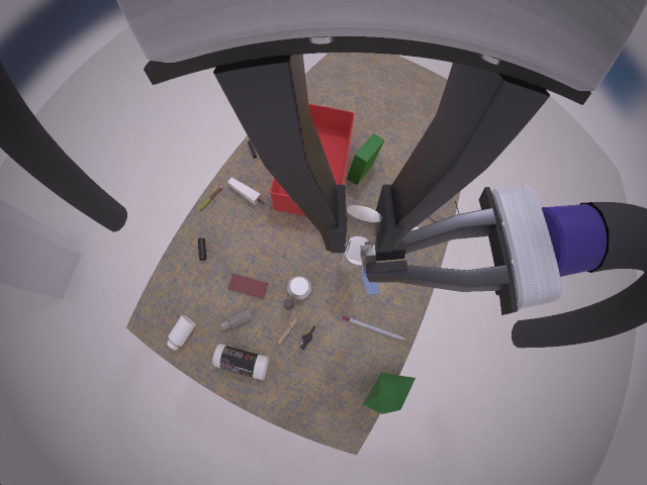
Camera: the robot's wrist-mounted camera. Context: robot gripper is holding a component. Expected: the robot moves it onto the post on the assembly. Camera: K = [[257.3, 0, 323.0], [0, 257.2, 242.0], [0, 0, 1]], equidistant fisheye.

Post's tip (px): (367, 250)
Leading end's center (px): (355, 252)
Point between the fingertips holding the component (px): (360, 232)
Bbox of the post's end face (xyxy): [360, 244, 375, 256]
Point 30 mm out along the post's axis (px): (365, 234)
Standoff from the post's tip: 3 mm
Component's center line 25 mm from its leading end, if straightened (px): (352, 239)
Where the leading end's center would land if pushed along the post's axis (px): (356, 253)
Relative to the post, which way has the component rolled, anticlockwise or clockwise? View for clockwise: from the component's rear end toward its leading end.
Clockwise
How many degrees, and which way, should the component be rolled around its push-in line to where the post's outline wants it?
20° counterclockwise.
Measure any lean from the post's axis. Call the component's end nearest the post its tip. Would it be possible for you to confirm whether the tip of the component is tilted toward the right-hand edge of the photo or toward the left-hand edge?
It is tilted toward the left-hand edge.
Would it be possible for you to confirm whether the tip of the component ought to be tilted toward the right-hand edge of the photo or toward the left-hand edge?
It ought to be tilted toward the right-hand edge.
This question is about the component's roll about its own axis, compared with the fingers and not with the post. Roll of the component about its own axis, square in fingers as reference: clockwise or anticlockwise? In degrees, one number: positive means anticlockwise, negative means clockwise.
-20
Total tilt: 9°
